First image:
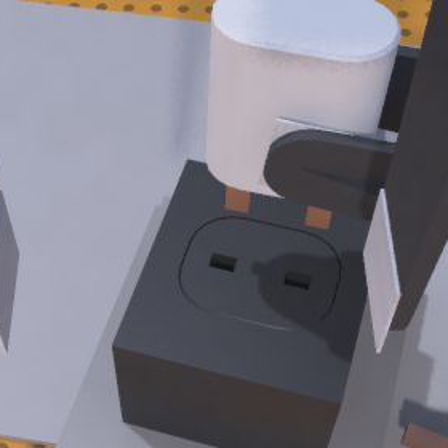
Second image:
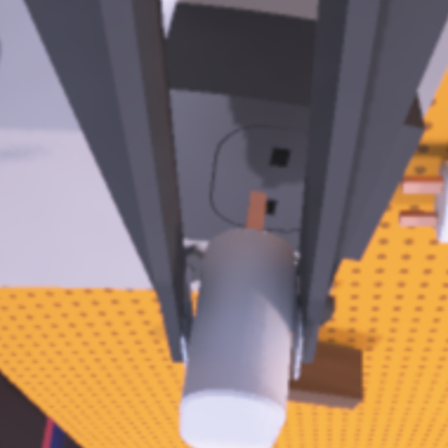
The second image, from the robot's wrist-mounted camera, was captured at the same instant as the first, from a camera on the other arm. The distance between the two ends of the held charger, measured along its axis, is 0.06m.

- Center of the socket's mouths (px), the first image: (260, 271)
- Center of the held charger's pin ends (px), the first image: (277, 214)
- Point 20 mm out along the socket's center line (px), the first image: (265, 225)
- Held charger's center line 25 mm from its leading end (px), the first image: (287, 143)
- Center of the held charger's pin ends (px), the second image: (253, 224)
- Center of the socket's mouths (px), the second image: (273, 183)
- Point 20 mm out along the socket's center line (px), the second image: (271, 235)
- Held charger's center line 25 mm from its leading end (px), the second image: (244, 300)
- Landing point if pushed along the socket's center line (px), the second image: (255, 176)
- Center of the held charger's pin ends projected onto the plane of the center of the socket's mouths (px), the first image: (271, 257)
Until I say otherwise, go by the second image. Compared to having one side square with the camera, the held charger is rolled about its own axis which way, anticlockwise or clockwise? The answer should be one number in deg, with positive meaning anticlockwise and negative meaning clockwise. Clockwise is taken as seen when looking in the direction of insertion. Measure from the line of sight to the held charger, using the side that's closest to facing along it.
-2.0
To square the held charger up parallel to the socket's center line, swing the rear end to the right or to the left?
Right
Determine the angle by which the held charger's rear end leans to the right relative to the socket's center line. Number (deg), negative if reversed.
-2.6
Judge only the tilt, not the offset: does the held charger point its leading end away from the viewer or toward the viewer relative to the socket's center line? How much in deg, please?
0.3 degrees away
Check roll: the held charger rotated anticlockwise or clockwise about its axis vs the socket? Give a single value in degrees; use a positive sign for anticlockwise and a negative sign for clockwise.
1.7
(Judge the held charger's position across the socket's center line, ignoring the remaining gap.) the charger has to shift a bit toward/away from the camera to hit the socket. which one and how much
away, 2.6 mm
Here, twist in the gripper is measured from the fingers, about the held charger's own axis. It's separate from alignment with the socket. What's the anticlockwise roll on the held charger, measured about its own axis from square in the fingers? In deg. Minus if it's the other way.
-5.5
